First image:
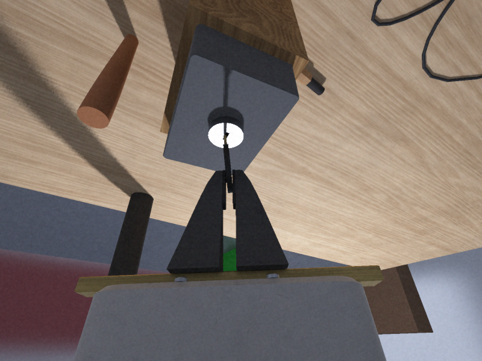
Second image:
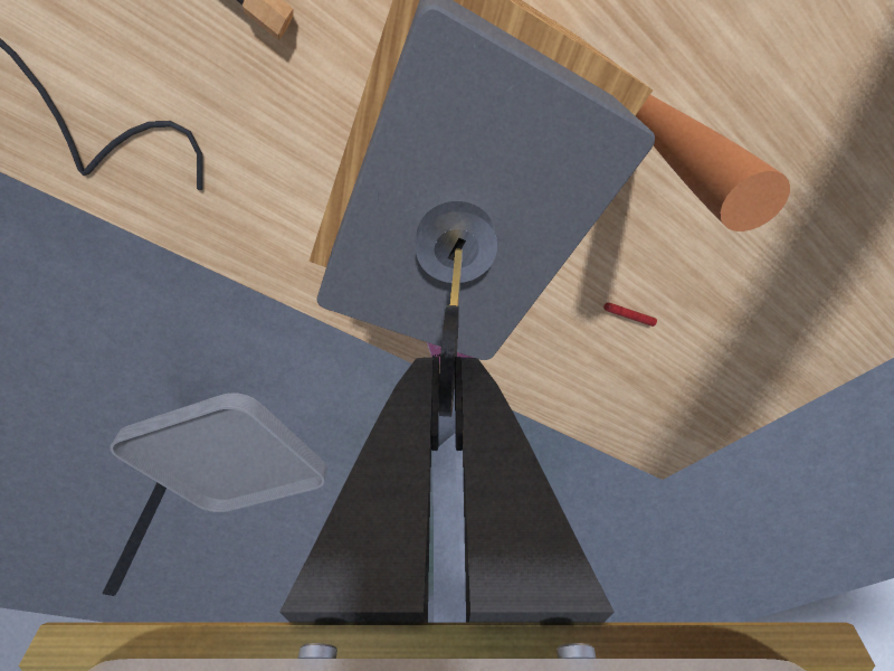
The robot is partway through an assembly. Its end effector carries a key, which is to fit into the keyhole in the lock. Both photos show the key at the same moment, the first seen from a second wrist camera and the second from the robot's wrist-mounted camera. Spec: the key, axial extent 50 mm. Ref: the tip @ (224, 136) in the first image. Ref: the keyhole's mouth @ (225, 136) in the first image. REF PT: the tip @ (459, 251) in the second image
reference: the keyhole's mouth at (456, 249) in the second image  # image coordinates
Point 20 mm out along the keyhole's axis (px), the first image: (224, 159)
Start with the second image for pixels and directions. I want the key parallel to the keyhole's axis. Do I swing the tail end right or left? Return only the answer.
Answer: Right
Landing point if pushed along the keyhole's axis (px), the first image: (224, 135)
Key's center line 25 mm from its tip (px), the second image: (452, 322)
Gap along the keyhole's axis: 0.5 mm
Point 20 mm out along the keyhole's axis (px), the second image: (459, 289)
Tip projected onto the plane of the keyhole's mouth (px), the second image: (458, 250)
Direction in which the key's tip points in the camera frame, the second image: [0.08, -0.84, 0.53]
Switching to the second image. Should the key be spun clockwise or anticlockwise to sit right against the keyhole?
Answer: clockwise
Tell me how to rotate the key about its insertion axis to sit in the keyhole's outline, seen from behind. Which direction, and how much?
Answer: Clockwise, 25.7 degrees
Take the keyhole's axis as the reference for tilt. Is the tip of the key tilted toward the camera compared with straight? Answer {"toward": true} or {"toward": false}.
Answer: {"toward": true}
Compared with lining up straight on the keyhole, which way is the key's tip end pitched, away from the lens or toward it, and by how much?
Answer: Toward the lens, 15.3°
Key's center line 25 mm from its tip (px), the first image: (226, 157)
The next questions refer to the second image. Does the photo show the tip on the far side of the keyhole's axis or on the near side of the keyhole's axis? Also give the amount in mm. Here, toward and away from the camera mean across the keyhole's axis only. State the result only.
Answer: 0.4 mm to the far side
